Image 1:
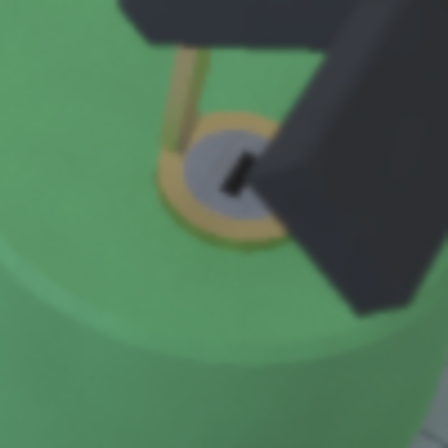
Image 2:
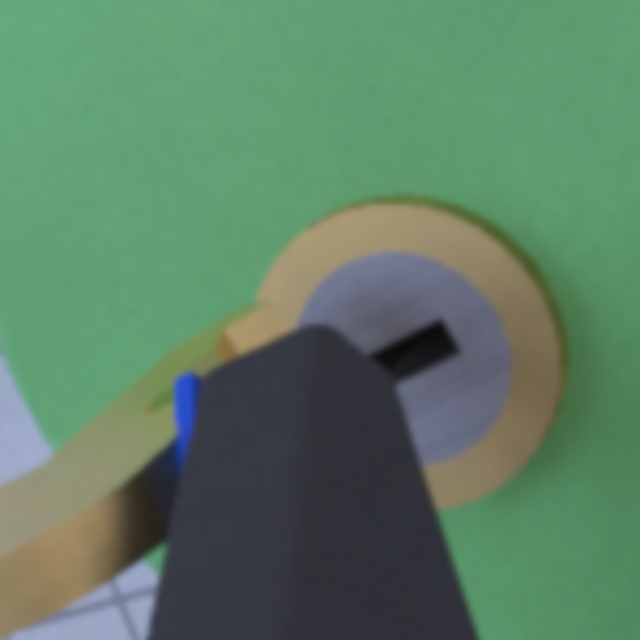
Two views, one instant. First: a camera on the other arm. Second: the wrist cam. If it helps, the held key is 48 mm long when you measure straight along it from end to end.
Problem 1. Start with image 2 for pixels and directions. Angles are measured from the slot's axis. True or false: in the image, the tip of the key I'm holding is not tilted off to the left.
False

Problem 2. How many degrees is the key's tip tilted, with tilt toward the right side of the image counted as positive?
-1.8°

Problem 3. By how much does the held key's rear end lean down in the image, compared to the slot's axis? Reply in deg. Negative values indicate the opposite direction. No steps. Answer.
-1.3

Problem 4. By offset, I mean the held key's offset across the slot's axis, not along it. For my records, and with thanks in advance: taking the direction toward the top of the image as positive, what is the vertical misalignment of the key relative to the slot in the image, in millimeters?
+2.6 mm
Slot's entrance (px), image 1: [240, 174]
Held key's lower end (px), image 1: [176, 148]
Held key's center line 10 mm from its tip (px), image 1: [190, 83]
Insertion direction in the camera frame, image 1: [-0.08, 0.70, 0.71]
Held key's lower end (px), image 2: [246, 326]
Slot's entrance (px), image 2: [401, 360]
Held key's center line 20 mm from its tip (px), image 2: [129, 435]
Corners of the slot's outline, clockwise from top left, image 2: [340, 367], [442, 316], [463, 352], [360, 403]
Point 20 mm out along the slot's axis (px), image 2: [291, 477]
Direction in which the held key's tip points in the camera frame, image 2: [0.35, -0.31, 0.88]
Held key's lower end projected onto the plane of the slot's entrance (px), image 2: [276, 300]
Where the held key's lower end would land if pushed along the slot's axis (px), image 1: [169, 180]

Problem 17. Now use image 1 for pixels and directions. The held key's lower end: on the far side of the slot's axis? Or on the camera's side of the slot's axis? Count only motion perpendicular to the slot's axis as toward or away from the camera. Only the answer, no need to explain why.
Camera's side

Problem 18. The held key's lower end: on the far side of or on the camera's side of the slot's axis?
Camera's side
